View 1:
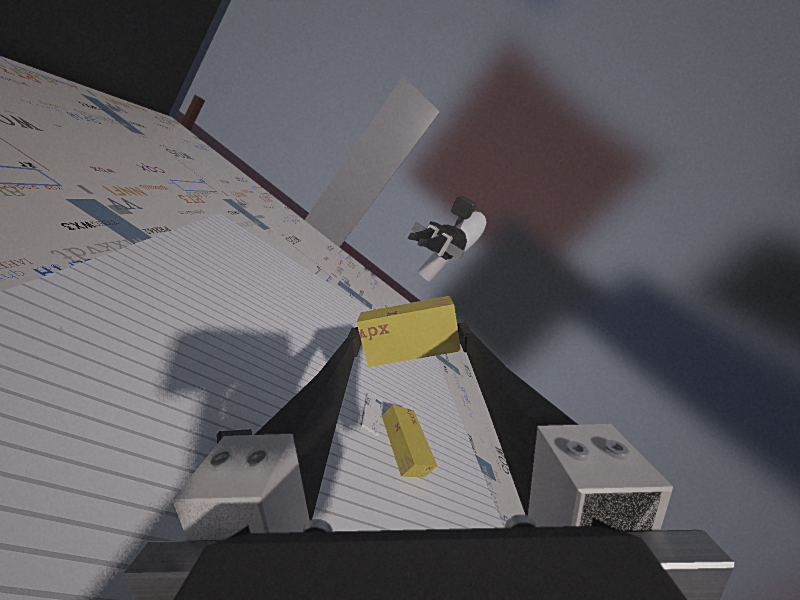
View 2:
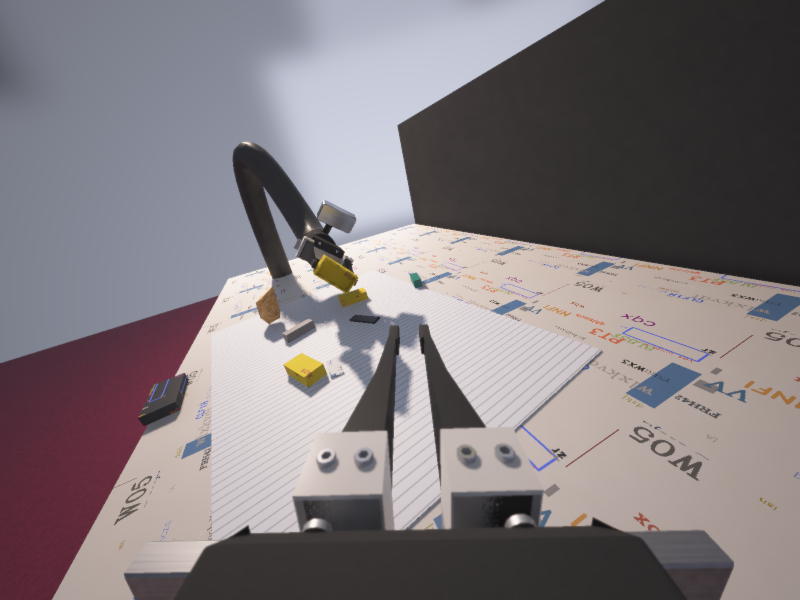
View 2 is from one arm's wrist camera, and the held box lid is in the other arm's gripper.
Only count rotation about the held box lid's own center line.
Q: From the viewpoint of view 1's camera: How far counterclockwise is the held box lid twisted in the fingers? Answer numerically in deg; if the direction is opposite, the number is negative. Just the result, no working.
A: +8
